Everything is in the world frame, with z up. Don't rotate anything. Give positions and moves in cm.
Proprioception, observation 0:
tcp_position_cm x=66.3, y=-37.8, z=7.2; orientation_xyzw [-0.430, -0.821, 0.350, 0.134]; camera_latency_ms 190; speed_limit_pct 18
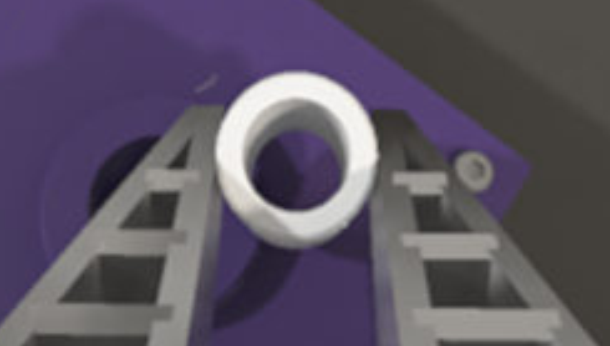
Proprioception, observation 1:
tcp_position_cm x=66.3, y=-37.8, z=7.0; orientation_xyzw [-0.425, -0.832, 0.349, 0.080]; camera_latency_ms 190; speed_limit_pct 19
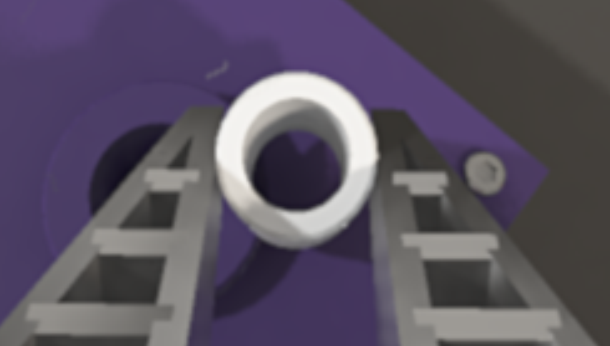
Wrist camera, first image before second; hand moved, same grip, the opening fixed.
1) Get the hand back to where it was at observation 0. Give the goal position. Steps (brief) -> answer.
Now at x=66.3, y=-37.8, z=7.0
Move by x=0.0, y=0.0, z=0.2
x: 66.3 + 0.0 = 66.3
y: -37.8 + 0.0 = -37.8
z: 7.0 + 0.2 = 7.2
Answer: x=66.3, y=-37.8, z=7.2
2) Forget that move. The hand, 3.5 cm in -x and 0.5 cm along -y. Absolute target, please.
x=62.8, y=-38.3, z=7.0
